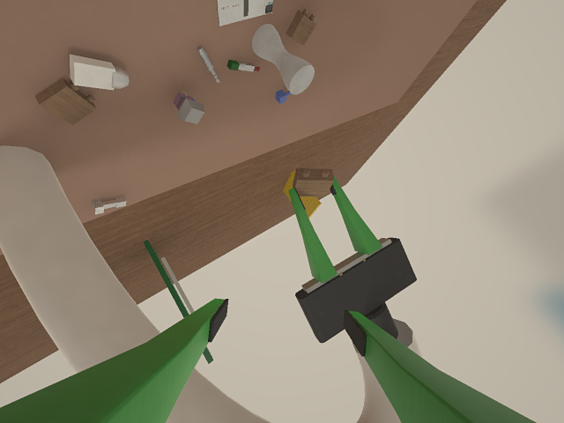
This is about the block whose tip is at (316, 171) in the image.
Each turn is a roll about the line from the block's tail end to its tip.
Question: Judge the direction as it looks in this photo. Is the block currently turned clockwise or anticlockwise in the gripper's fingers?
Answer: Clockwise

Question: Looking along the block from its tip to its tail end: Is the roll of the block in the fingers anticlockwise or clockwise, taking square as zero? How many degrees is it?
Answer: 28° clockwise

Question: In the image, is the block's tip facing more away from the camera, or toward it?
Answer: Toward

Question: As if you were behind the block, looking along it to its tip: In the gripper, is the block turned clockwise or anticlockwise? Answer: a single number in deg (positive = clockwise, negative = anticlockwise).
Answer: -28

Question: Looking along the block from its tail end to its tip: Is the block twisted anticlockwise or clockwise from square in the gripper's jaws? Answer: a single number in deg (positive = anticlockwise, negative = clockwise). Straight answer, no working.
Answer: 28
